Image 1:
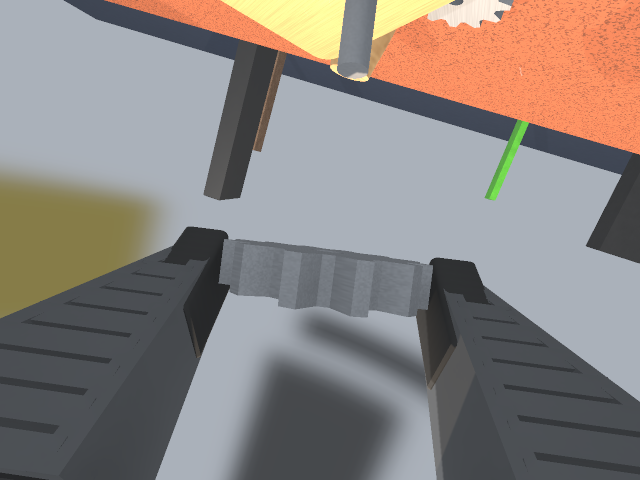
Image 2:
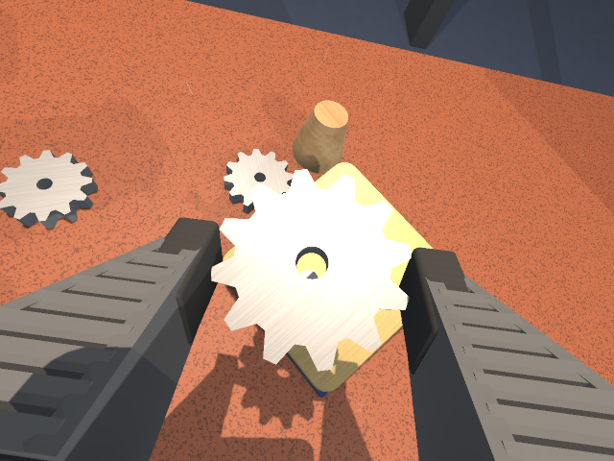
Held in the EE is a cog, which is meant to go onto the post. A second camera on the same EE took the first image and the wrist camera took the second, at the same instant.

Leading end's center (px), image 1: (327, 251)
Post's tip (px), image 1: (352, 70)
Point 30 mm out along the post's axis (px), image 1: (336, 202)
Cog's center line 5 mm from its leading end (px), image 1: (325, 273)
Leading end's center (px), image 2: (311, 267)
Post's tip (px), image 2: (308, 279)
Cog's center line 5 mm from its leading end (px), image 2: (311, 264)
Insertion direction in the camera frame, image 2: [0.00, 0.24, 0.97]
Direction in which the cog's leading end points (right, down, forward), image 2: [0.00, 0.24, 0.97]
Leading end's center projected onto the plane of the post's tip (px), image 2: (309, 281)
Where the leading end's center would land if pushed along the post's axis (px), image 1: (350, 69)
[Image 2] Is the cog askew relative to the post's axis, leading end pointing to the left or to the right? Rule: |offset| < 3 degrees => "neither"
neither
